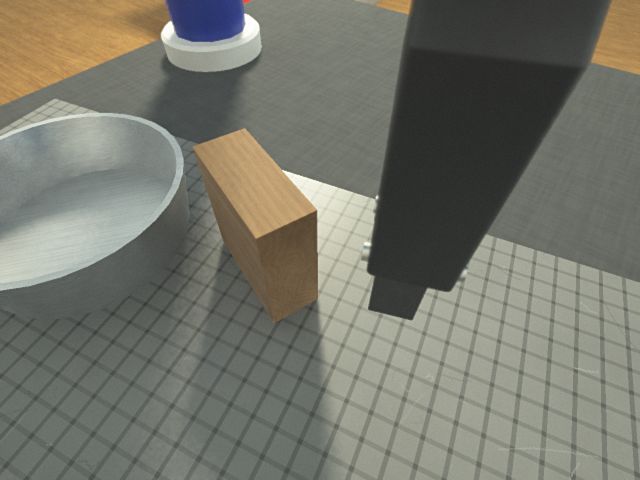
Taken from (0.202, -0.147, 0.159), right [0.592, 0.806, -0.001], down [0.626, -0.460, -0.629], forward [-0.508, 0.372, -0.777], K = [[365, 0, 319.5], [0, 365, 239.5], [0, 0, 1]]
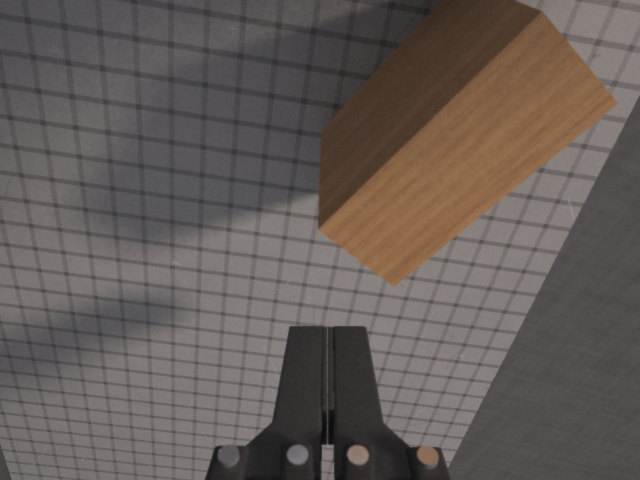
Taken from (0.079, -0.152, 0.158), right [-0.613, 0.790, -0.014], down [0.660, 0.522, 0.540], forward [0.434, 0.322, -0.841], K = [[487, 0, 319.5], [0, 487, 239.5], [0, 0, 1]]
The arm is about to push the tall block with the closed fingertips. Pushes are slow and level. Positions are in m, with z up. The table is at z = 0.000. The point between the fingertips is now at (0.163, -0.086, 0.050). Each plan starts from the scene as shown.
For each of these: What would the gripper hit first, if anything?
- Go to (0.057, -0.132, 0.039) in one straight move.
The tall block
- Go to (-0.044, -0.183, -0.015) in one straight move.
The tall block
